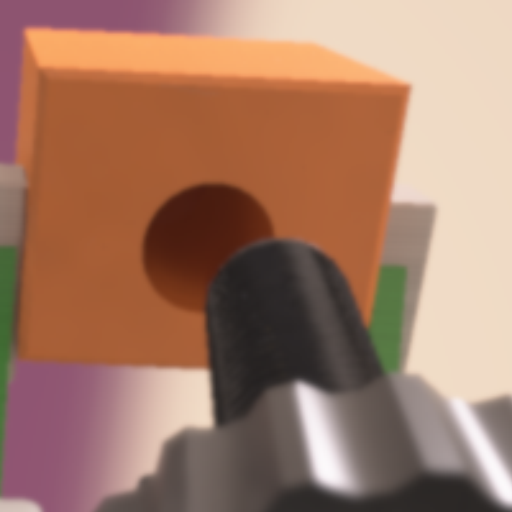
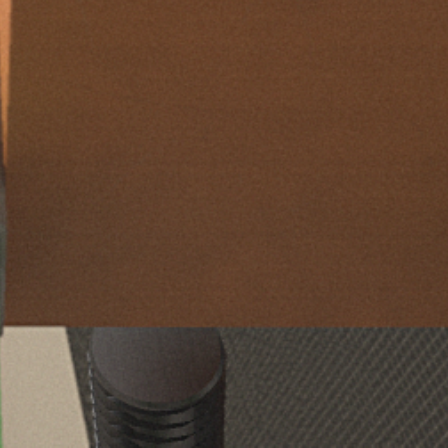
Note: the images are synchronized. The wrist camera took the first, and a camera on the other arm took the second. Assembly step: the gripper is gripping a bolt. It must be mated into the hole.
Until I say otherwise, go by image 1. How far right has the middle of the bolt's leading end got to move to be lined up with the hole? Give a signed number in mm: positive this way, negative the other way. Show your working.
Tip at (276, 304), hole at (208, 249)
Gap along the axis ≈ 30.6 mm
Pushed straight in, it lands at (237, 251)
Its miss has a component of 29.5 px right
Scale that way ≈ 6.29 px/mm
Offset = 29.5 / 6.29 = 4.7 mm
Answer: -4.7
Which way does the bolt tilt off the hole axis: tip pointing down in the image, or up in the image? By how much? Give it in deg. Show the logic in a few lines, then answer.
Tip at (276, 304)
50 mm back along its center line: (308, 443)
If it were straight, that would be at (372, 433)
The difference has a component of 12.5 px down in the image
At about 8.87 px/mm, that's 12.5 / 8.87 = 1.4 mm
Its rear end leans asin(1.4 / 50) = 2° that way, so its tip points up in the image
Answer: 2° up
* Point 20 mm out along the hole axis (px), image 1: (229, 281)
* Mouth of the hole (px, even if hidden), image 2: (220, 194)
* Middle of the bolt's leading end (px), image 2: (155, 346)
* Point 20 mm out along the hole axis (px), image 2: (198, 297)
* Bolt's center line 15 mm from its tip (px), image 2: (157, 409)
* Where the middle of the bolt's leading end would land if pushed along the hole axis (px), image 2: (183, 195)
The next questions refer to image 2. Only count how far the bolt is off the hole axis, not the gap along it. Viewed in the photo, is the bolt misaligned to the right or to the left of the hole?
Left
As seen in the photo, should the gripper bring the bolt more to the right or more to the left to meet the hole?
It should bring it more to the right.
